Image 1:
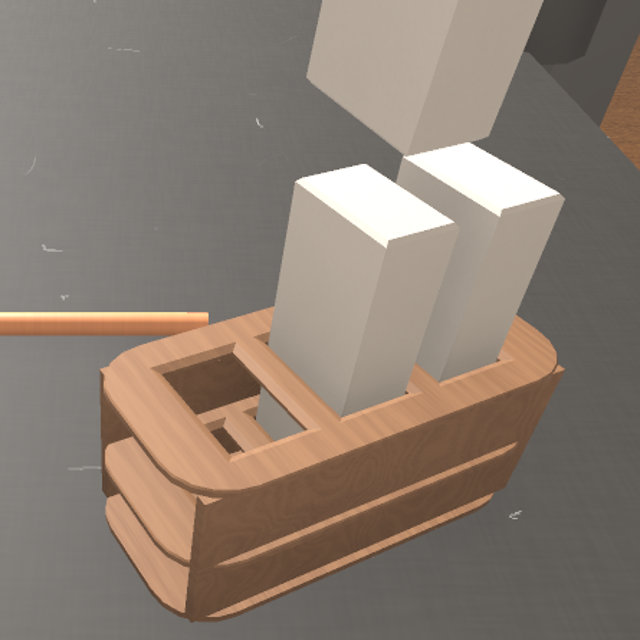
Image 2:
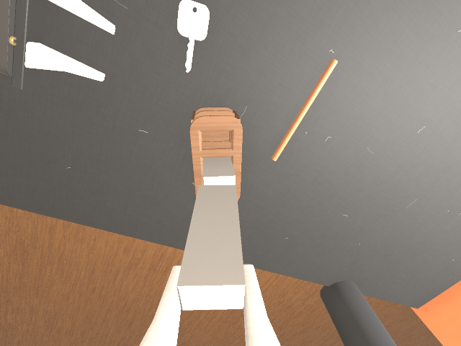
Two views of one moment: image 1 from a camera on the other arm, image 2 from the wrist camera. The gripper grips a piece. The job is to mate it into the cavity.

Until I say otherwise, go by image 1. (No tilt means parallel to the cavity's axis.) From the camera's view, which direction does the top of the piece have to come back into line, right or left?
Left
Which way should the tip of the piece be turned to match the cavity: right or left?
Right
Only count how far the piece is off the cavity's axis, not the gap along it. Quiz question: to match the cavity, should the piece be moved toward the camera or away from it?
Toward it
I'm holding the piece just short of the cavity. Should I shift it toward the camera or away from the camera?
I should shift it toward the camera.
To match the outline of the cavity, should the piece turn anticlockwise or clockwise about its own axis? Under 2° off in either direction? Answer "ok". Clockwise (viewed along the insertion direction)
ok
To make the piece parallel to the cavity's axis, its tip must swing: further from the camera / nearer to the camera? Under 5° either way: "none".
none
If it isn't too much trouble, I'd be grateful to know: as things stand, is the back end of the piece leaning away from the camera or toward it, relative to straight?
Toward
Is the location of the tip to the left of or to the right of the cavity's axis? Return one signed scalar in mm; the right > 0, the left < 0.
19.5
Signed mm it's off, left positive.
-19.5 mm
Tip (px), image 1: [392, 110]
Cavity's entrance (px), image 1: [232, 397]
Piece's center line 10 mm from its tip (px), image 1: [411, 48]
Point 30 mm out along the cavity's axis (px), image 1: [249, 271]
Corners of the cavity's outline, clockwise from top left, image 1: [161, 370], [233, 348], [308, 426], [232, 453]
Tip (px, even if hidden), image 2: [217, 193]
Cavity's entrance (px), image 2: [216, 140]
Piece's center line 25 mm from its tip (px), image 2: [216, 215]
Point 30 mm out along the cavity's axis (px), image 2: [218, 152]
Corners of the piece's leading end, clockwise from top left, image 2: [200, 185], [234, 185], [234, 201], [201, 202]
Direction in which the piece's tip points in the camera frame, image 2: [-0.02, -0.48, 0.88]
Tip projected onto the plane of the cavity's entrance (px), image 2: [214, 163]
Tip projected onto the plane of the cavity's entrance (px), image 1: [329, 373]
